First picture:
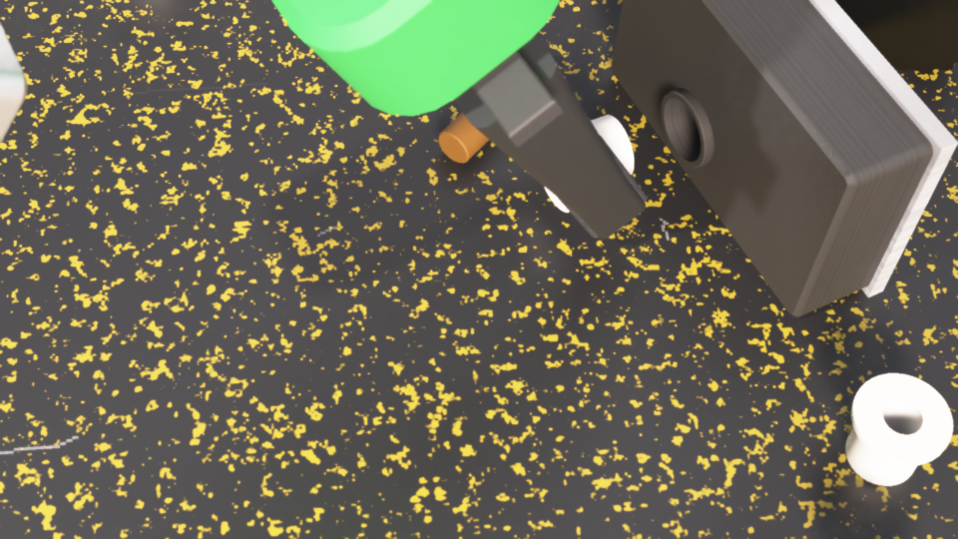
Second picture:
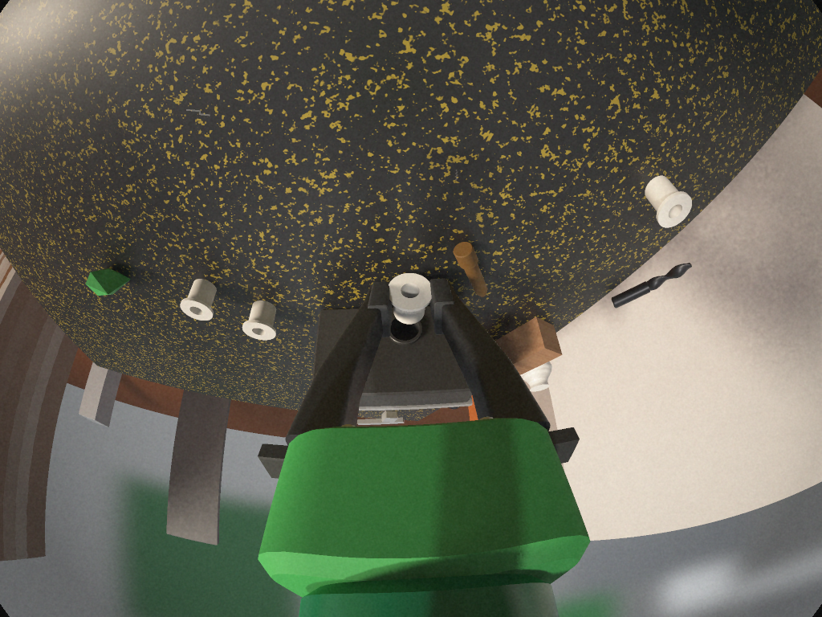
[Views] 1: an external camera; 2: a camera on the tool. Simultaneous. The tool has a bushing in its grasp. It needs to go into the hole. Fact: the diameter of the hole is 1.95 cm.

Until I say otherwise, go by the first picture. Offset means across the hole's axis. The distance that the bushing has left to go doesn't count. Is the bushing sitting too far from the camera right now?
Yes
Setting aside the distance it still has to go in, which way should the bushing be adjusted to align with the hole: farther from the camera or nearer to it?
Nearer
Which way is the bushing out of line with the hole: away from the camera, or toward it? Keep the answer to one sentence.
It is out of line away from the camera.
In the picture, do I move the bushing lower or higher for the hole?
Move it lower in the picture.
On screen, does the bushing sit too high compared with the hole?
Yes
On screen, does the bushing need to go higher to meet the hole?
No
